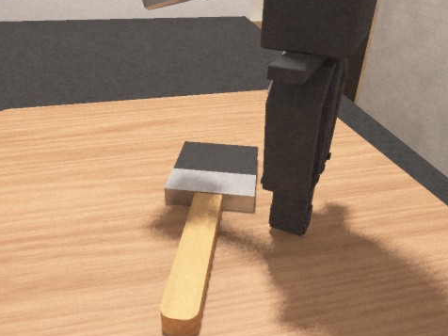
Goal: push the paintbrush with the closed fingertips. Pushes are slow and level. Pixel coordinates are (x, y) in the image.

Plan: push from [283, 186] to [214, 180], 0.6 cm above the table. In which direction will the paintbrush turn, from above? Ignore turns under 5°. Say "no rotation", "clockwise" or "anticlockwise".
anticlockwise
